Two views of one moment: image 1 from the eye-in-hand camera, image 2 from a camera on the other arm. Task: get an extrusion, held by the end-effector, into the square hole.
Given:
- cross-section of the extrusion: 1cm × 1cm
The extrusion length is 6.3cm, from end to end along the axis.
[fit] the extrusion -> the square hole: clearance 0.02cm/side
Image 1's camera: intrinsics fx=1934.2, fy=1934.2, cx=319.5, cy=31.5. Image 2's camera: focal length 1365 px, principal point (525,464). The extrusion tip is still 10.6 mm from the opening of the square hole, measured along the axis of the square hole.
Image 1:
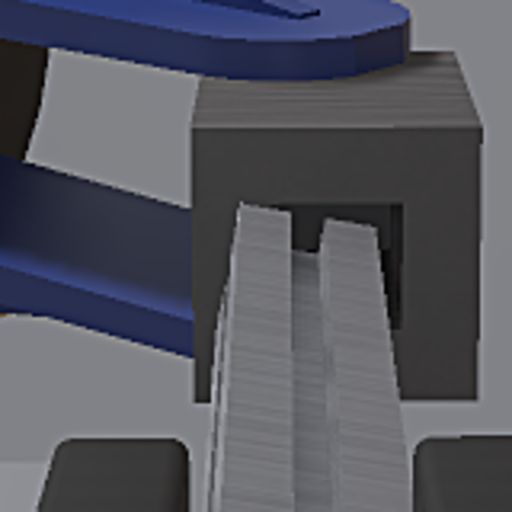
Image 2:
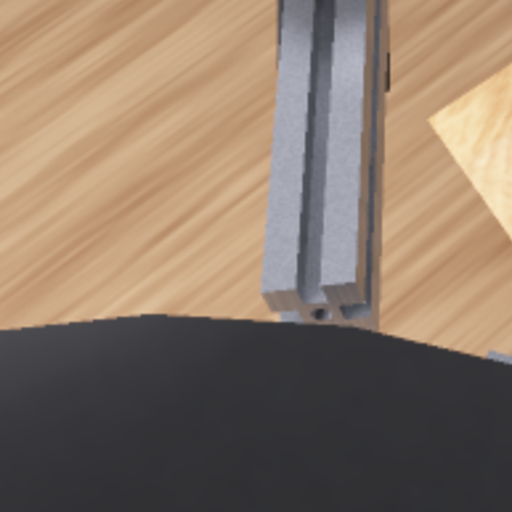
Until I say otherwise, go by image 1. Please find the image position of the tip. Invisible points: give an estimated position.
(295,279)

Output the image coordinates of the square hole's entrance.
(336,267)

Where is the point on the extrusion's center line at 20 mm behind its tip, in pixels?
(297,393)

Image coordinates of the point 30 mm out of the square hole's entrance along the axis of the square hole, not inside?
(346,421)

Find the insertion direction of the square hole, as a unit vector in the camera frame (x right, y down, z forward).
[-0.01, -0.21, 0.98]

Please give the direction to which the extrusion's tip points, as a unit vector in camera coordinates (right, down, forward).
[-0.02, -0.24, 0.97]

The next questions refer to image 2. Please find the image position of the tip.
(321,315)

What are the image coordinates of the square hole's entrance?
(349,415)

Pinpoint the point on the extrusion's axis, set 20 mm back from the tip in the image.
(329,169)

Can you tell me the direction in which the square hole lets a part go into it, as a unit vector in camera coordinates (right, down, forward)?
[0.06, 0.88, -0.48]

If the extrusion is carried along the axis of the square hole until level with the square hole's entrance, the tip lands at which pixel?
(319,400)

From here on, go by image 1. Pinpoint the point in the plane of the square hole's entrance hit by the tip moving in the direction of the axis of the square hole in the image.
(295,234)

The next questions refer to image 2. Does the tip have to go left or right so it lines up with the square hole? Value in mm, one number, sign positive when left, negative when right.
-3.0

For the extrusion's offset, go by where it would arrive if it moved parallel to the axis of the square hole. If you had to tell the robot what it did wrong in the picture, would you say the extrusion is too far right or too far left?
I'd say it's too far left.

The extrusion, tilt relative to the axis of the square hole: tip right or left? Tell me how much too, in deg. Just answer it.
2 deg left

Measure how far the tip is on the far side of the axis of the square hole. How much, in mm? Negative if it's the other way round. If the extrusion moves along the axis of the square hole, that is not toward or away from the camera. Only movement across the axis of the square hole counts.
-3.0

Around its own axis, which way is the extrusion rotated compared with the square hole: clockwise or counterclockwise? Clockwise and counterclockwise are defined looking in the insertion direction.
clockwise

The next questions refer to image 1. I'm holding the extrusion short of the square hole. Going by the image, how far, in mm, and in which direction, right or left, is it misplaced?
3.1 mm, left
